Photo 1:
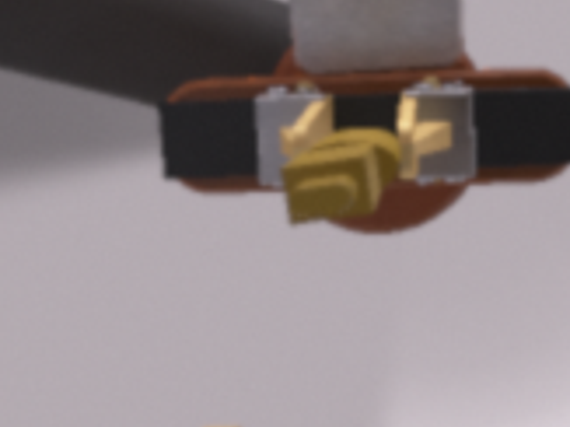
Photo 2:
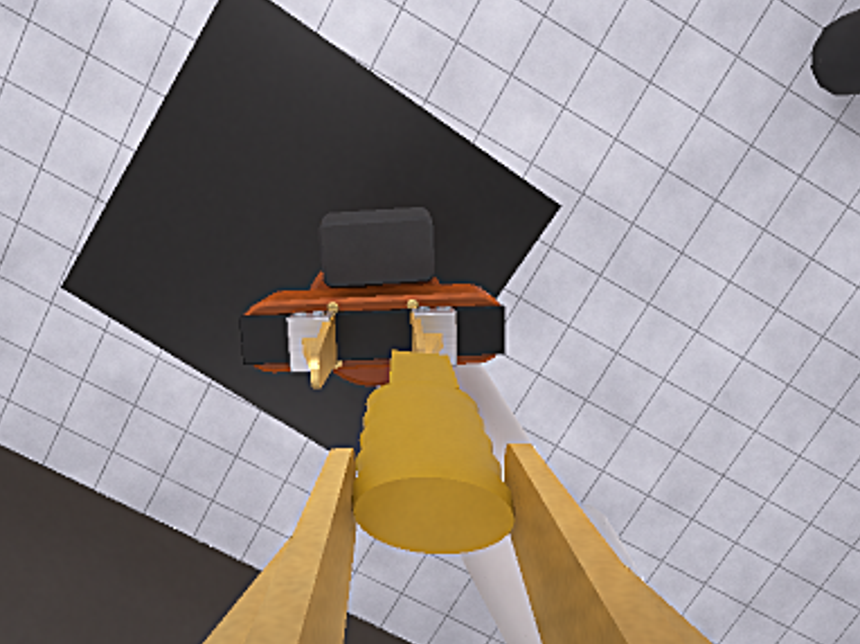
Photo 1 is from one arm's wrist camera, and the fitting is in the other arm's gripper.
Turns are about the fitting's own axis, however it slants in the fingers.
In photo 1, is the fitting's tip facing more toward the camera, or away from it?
Toward
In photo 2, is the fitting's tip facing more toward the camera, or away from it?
Away
